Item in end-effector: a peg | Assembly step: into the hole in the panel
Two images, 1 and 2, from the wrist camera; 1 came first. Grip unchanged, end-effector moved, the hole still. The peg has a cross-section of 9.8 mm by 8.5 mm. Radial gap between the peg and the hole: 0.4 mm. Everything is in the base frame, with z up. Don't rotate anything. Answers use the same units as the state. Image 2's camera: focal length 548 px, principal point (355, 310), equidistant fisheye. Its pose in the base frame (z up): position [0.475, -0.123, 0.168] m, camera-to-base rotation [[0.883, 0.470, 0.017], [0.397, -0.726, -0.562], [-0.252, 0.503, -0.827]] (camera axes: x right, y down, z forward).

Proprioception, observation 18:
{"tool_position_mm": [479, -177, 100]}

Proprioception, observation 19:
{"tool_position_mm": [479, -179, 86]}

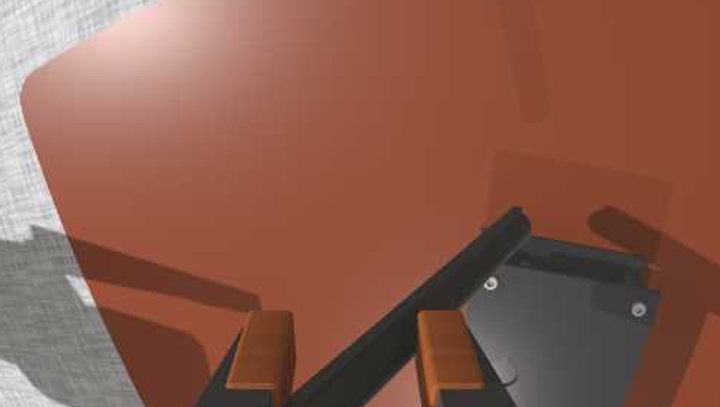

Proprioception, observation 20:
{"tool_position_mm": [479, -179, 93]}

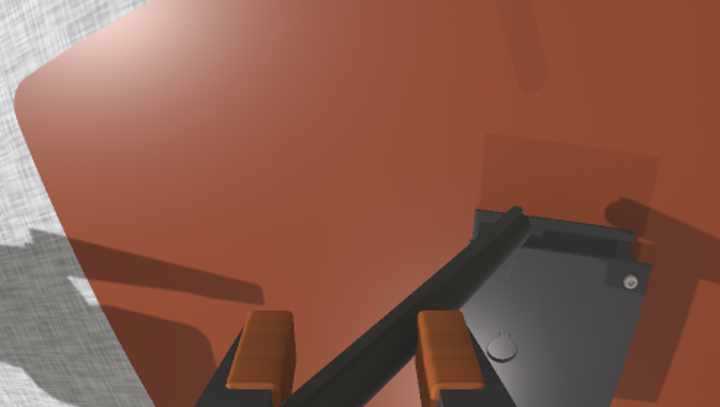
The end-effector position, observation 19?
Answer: [479, -179, 86]
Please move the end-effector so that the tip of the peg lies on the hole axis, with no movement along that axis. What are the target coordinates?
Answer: [499, -218, 93]
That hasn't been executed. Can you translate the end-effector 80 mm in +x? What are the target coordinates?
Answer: [559, -179, 93]
